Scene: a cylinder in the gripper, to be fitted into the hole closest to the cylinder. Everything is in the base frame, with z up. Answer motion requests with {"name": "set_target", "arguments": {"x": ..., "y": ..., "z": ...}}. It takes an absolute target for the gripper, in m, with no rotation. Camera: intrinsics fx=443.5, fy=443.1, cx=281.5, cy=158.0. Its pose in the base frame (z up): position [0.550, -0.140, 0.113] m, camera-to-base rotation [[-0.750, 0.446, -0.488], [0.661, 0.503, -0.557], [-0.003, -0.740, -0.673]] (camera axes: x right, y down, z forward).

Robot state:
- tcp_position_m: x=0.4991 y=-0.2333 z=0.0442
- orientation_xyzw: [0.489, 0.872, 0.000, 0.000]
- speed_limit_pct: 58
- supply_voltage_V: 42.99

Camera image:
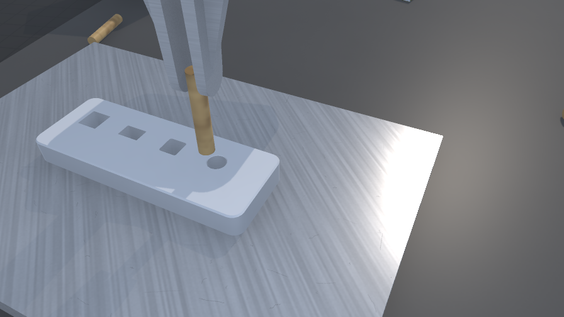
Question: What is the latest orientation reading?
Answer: [0.489, 0.872, 0.000, 0.000]
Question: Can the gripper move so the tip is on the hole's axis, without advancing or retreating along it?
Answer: {"name": "set_target", "arguments": {"x": 0.4962, "y": -0.2334, "z": 0.0442}}
